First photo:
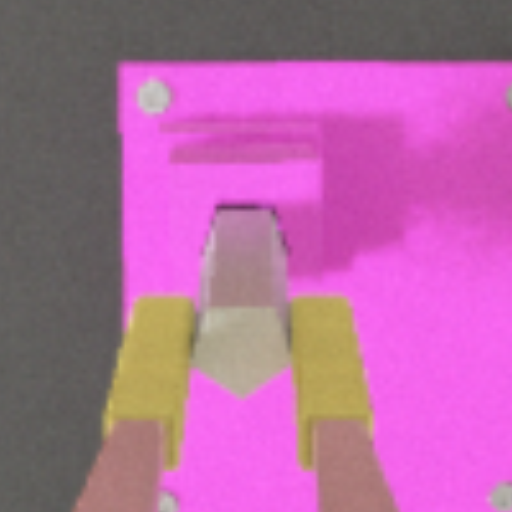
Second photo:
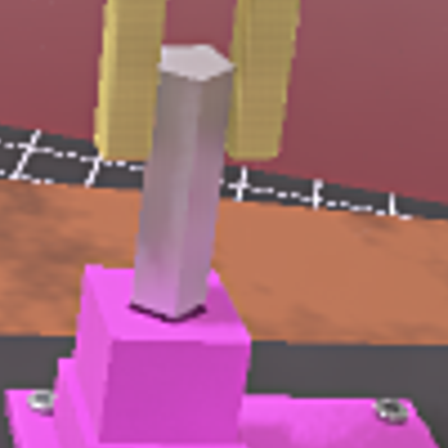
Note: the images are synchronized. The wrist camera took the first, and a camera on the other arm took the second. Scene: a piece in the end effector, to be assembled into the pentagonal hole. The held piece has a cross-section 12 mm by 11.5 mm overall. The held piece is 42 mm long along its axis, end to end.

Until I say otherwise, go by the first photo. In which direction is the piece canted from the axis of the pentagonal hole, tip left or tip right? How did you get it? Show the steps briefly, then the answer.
Tip at (244, 244)
30 mm back along its center line: (242, 313)
If it were straight, that would be at (254, 295)
The difference has a component of 11.6 px left
At about 8.2 px/mm, that's 11.6 / 8.2 = 1.4 mm
Its back end leans asin(1.4 / 30) = 3° that way, so its tip points right
Final answer: Right
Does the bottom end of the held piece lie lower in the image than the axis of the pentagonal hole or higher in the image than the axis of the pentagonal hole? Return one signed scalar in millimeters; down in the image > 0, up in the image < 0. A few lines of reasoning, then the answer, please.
Tip at (244, 244), pentagonal hole at (245, 239)
Gap along the axis ≈ 1.8 mm
Pushed straight in, it lands at (243, 241)
Its miss has a component of 1.9 px down in the image
Scale that way ≈ 6.78 px/mm
Offset = 1.9 / 6.78 = 0.3 mm
Final answer: 0.3
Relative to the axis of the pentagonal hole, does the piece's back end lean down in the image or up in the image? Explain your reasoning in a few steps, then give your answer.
Tip at (244, 244)
30 mm back along its center line: (242, 313)
If it were straight, that would be at (254, 295)
The difference has a component of 18.0 px down in the image
At about 7.94 px/mm, that's 18.0 / 7.94 = 2.3 mm
Its back end leans asin(2.3 / 30) = 4° that way, so its tip points up in the image
Final answer: Down
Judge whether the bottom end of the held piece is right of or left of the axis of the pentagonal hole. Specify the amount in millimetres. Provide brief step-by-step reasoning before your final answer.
Tip at (244, 244), pentagonal hole at (245, 239)
Gap along the axis ≈ 1.8 mm
Pushed straight in, it lands at (243, 241)
Its miss has a component of 1.6 px left
Scale that way ≈ 6.92 px/mm
Offset = 1.6 / 6.92 = 0.2 mm
Final answer: 0.2 mm left
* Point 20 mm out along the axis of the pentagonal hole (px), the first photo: (251, 271)
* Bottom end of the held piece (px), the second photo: (165, 294)
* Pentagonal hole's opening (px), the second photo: (165, 303)
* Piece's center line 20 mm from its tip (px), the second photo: (177, 188)
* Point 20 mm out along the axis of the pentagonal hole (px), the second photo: (181, 192)
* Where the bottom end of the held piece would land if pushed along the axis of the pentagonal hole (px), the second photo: (164, 304)
